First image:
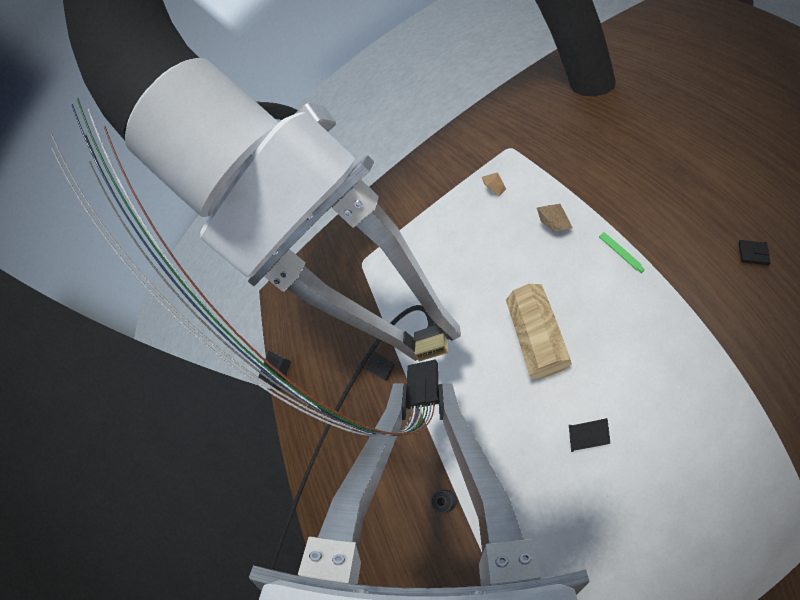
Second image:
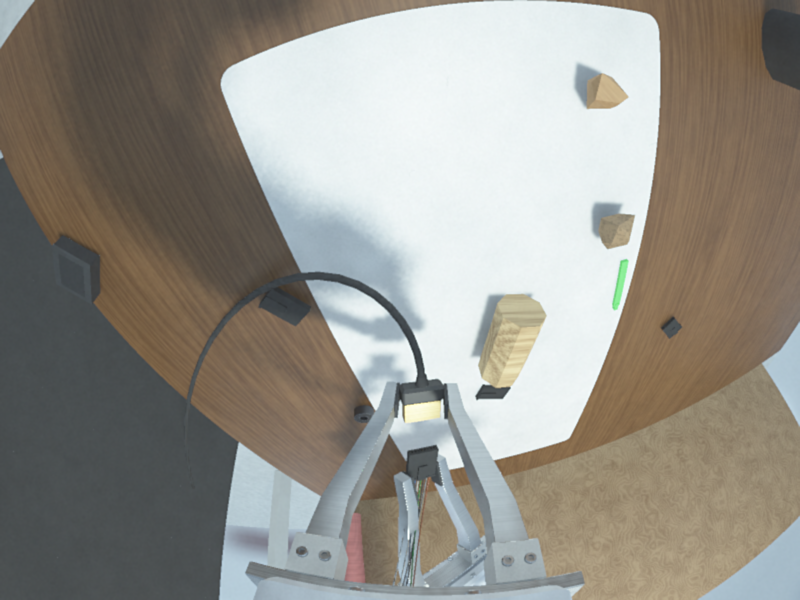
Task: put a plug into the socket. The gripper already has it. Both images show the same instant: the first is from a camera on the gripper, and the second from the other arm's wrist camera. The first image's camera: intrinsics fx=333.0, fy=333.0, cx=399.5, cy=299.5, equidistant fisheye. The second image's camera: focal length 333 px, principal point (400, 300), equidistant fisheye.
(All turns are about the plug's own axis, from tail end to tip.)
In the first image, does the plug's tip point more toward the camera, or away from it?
Away
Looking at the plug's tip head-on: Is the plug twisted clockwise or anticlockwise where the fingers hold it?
Clockwise
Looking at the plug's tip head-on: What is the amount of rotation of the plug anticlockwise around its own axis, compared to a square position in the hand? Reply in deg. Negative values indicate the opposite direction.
-21
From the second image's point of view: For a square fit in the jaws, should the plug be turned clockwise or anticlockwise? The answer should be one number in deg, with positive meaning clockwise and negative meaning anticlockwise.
-21
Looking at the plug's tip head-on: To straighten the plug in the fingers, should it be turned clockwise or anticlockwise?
Anticlockwise
